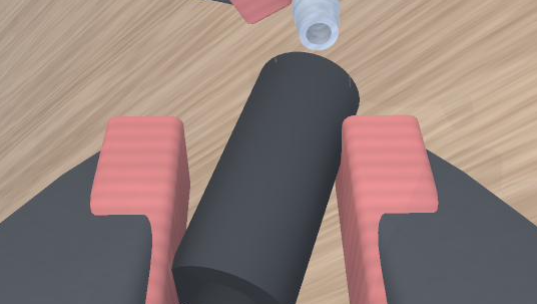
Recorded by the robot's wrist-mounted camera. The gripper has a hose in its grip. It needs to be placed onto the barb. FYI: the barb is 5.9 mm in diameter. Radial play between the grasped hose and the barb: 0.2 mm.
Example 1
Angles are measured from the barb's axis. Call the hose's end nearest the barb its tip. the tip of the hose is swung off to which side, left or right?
right
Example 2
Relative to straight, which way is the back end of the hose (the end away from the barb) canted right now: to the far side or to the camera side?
Far side
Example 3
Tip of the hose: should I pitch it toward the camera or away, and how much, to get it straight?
Away, 4°
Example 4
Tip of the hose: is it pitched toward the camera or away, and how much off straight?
Toward, 4°
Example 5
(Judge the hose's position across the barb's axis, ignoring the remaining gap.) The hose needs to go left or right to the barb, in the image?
Right
